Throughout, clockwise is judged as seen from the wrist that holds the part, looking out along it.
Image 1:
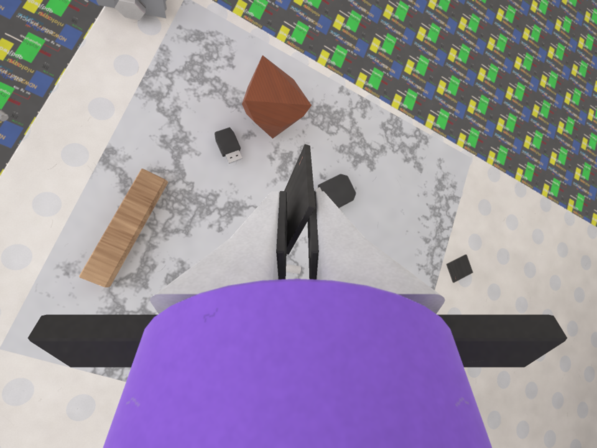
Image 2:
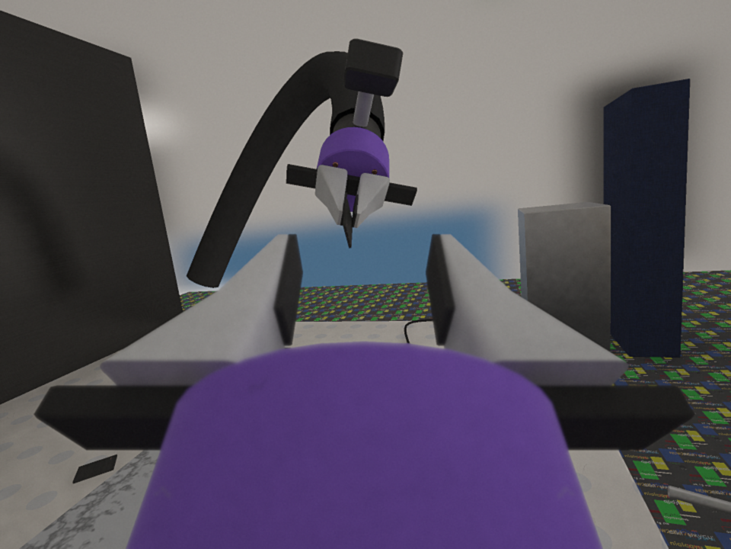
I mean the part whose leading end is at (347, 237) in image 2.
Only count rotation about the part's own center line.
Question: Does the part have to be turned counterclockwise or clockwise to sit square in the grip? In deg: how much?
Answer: 20° counterclockwise
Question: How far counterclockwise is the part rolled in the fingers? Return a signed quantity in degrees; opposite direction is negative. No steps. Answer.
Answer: -20
